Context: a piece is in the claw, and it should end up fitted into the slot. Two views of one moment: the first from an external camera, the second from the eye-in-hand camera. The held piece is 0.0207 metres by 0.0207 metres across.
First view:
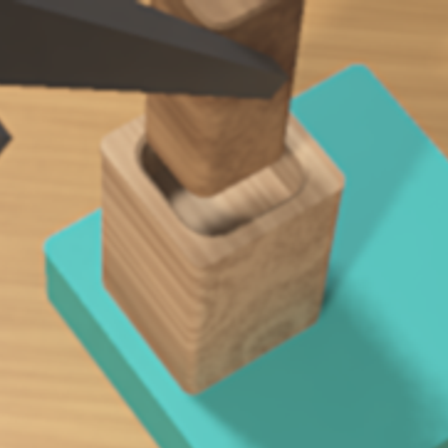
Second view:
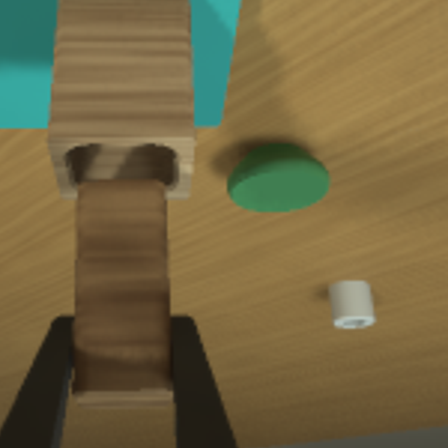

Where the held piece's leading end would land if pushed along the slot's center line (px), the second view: [123, 167]
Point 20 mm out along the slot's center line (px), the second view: [121, 246]
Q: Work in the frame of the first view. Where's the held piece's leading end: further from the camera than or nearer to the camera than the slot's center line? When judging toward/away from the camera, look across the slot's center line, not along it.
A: Nearer
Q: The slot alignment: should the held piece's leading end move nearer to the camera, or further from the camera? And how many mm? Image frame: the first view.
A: Further, 1.4 mm
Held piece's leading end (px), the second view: [122, 196]
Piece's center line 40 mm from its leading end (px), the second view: [123, 366]
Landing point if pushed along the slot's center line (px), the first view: [211, 167]
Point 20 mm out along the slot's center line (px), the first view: [227, 97]
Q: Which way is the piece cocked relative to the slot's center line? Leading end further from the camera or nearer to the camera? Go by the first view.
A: Nearer
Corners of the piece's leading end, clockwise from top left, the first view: [141, 130], [227, 84], [286, 155], [200, 202]
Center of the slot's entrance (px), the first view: [222, 162]
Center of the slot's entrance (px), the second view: [123, 171]
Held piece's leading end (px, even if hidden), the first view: [213, 142]
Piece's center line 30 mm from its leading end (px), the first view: [223, 34]
